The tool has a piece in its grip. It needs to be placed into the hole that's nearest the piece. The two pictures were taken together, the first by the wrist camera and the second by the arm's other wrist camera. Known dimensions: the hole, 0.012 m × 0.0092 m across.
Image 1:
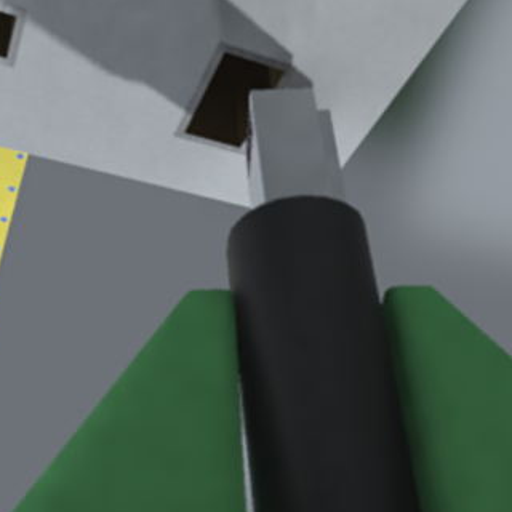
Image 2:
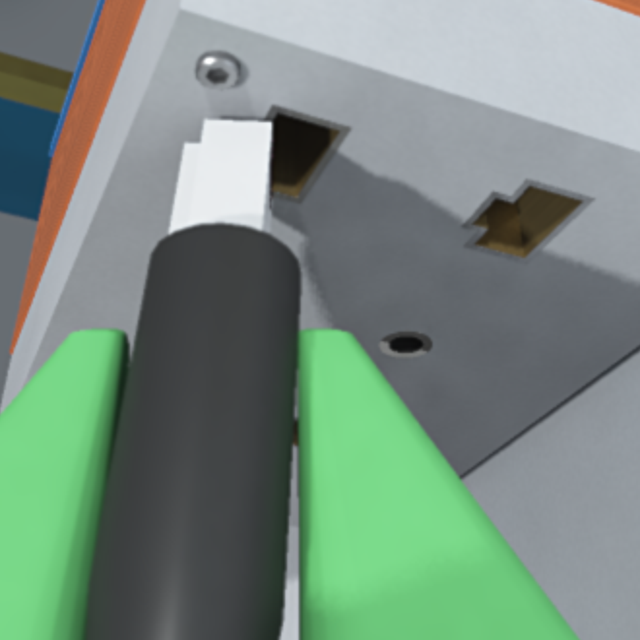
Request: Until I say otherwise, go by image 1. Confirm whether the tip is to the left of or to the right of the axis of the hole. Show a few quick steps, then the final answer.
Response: Tip at (277, 125), hole at (232, 102)
Gap along the axis ≈ 2.0 mm
Pushed straight in, it lands at (275, 113)
Its miss has a component of 41.4 px to the right
Scale that way ≈ 9.08 px/mm
Offset = 41.4 / 9.08 = 4.6 mm
Answer: right

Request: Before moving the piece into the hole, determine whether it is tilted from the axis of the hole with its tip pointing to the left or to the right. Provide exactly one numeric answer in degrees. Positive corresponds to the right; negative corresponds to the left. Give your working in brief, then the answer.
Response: Tip at (277, 125)
30 mm back along its center line: (313, 372)
If it were straight, that would be at (306, 361)
The difference has a component of 6.8 px to the right
At about 10.8 px/mm, that's 6.8 / 10.8 = 0.6 mm
Its back end leans asin(0.6 / 30) = 1° that way, so its tip points to the left
Answer: -1

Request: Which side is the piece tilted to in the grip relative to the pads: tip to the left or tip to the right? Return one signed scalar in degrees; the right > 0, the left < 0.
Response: -3

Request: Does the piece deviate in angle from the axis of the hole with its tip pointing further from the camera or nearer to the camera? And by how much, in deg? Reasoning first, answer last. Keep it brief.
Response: If it were straight, the piece would be seen about 44° from end-on
It's seen about 49° from end-on
Its back end leans 49 - 44 = 5° further from the camera, so its tip points nearer to the camera
Answer: 5° nearer

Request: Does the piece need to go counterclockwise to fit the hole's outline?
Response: No

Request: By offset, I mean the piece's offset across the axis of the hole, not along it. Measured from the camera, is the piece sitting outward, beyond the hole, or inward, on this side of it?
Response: Outward

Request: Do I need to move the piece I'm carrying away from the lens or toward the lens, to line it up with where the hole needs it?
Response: I need to move it toward the lens.
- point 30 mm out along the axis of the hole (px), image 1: (253, 335)
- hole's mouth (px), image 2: (287, 156)
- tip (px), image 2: (240, 160)
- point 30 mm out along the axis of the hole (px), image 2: (280, 420)
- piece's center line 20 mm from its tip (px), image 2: (221, 319)
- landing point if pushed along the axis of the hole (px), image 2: (241, 146)

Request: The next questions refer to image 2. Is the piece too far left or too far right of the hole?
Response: left

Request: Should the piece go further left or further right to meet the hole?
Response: right
